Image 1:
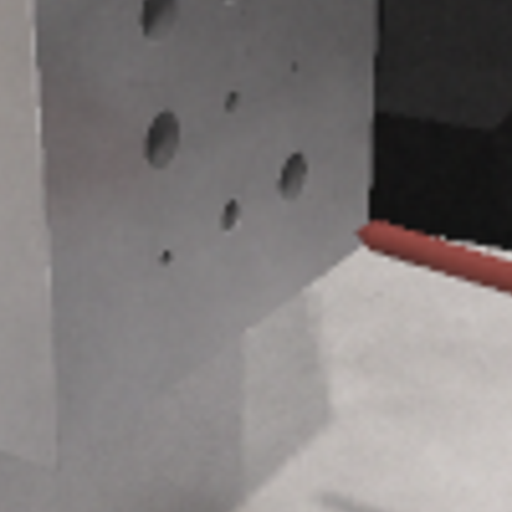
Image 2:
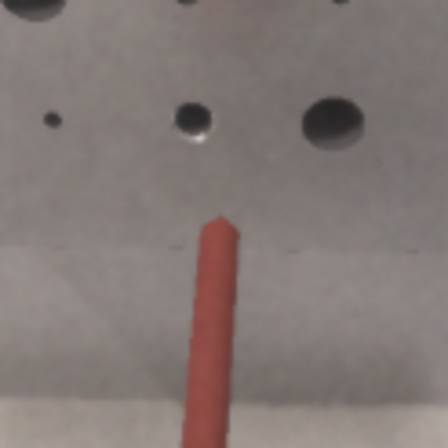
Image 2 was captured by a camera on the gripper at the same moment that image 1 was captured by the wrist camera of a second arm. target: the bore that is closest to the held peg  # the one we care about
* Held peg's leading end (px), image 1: (358, 231)
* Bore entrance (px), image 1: (232, 216)
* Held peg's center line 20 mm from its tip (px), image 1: (482, 269)
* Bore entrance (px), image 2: (193, 122)
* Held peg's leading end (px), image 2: (220, 218)
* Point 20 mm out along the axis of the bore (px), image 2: (183, 228)
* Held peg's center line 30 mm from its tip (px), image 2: (205, 432)
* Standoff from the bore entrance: 18.7 mm
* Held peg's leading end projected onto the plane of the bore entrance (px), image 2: (227, 120)
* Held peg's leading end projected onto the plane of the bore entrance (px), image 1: (248, 203)
